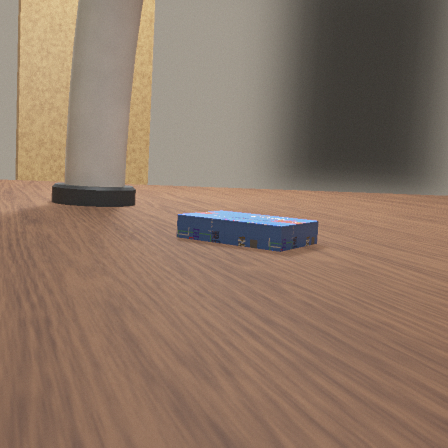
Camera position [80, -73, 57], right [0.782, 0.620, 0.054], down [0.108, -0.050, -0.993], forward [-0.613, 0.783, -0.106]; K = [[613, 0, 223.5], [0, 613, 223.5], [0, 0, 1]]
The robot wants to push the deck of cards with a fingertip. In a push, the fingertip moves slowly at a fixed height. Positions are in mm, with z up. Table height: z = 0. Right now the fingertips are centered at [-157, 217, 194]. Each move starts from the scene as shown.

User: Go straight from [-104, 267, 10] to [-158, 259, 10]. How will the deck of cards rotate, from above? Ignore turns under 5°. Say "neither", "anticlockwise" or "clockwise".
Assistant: clockwise

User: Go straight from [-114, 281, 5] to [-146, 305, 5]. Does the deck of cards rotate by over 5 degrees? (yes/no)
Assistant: yes

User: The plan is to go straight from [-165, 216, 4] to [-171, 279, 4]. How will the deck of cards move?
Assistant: It slides along with almost no turn.

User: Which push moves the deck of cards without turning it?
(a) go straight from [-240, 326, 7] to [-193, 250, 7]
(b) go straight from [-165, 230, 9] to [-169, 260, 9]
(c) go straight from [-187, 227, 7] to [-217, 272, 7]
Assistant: (b)

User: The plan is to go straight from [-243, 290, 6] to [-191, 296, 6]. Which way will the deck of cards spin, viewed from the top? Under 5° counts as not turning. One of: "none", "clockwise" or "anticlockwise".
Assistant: clockwise

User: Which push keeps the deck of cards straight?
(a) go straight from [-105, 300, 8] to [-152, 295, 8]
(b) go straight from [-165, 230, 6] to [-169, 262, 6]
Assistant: (b)

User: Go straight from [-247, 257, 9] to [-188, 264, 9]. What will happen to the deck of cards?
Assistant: It slides, and turns counterclockwise by about 5° (seen from above).

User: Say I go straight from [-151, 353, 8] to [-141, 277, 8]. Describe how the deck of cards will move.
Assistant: It slides, and turns clockwise by about 30° (seen from above).

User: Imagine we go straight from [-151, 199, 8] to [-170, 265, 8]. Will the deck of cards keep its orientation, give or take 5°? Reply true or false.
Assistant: true

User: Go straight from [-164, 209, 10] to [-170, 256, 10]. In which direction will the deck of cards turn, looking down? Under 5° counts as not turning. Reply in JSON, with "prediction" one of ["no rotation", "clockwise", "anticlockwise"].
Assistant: {"prediction": "no rotation"}

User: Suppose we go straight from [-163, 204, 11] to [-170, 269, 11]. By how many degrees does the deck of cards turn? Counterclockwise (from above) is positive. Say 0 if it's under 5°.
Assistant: 0

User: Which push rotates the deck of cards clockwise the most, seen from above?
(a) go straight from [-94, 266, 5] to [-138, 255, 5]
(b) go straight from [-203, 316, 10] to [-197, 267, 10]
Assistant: (a)
